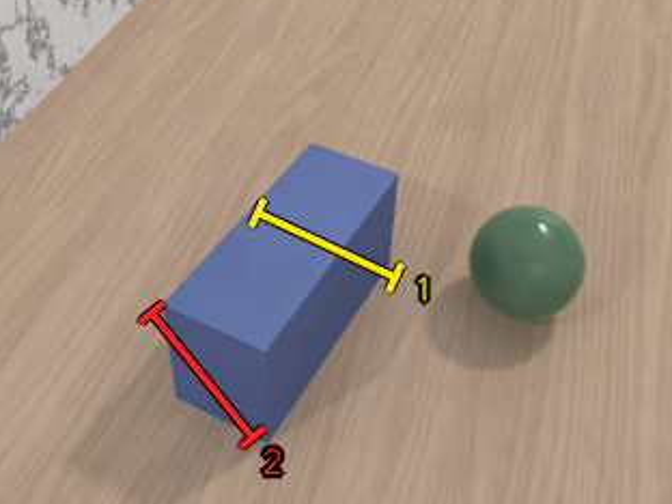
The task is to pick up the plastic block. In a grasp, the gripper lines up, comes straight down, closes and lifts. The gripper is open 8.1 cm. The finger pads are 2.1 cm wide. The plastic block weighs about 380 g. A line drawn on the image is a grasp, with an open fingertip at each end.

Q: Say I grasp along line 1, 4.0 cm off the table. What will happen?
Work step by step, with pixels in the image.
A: Open fingertips: [257, 212] and [395, 277]
Way in: clear.
The fingers overlap it by 2.6 cm from their tips.
Width at the pads: 5.0 cm
Once gripped, the pads press on it head-on.
Weight: about 380 g
Center of mass: [291, 281], 2.5 cm horizontally from the middle of where it's gripped
The pads can hold that.
Answer: It's held firmly, and lifts cleanly.
